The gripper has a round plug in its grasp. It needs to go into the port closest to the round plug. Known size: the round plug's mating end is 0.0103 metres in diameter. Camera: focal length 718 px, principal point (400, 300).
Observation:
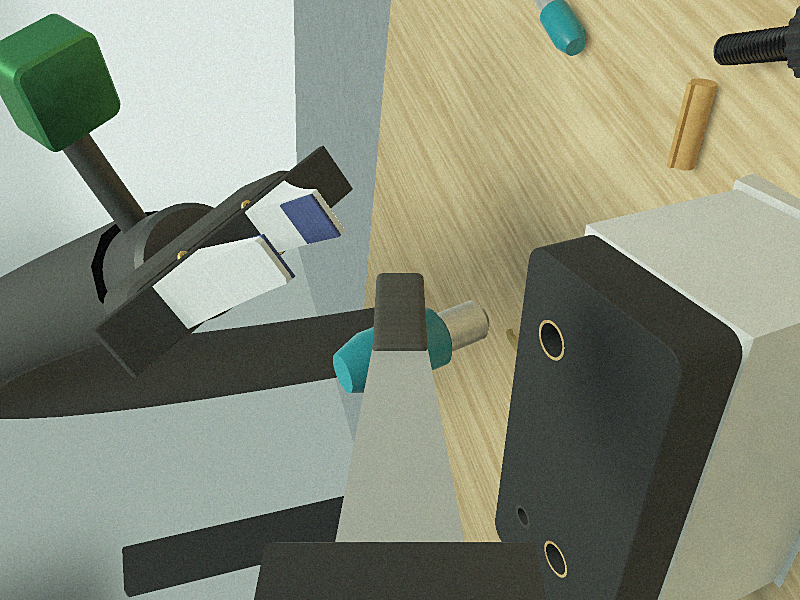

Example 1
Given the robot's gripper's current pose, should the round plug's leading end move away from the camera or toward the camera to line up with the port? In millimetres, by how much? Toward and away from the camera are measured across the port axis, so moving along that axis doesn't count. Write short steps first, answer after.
Tip at (480, 317), port at (551, 340)
Gap along the axis ≈ 32.4 mm
Pushed straight in, it lands at (584, 289)
Its miss has a component of 46.1 px toward the camera
Scale that way ≈ 2.0 px/mm
Offset = 46.1 / 2.0 = 23.0 mm
Answer: away, 23.0 mm
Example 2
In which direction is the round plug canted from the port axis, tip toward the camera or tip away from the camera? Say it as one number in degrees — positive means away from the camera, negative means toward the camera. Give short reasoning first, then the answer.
Tip at (480, 317)
30 mm back along its center line: (378, 359)
If it were straight, that would be at (372, 347)
The difference has a component of 1.5 px toward the camera
At about 1.34 px/mm, that's 1.5 / 1.34 = 1.1 mm
Its back end leans asin(1.1 / 30) = 2° that way, so its tip points away from the camera
Answer: 2
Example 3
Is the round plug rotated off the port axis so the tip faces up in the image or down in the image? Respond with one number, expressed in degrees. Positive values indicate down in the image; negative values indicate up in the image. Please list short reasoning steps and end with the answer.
Tip at (480, 317)
30 mm back along its center line: (378, 359)
If it were straight, that would be at (372, 347)
The difference has a component of 12.4 px down in the image
At about 4.22 px/mm, that's 12.4 / 4.22 = 2.9 mm
Its back end leans asin(2.9 / 30) = 6° that way, so its tip points up in the image
Answer: -6
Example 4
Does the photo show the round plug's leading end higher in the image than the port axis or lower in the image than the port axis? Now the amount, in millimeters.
higher, 11.2 mm
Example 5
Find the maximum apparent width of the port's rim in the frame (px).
36 px
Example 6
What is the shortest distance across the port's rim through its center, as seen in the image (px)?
19 px
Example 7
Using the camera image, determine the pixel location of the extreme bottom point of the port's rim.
(556, 357)
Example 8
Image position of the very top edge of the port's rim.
(546, 323)
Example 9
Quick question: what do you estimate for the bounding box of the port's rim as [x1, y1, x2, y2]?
[540, 322, 562, 357]
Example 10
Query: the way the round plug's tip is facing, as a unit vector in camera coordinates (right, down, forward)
[0.86, -0.32, 0.41]
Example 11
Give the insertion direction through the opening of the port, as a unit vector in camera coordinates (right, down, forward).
[0.90, -0.23, 0.37]
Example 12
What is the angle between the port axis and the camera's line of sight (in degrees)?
58 degrees
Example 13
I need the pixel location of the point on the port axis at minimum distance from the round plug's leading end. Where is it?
(456, 368)
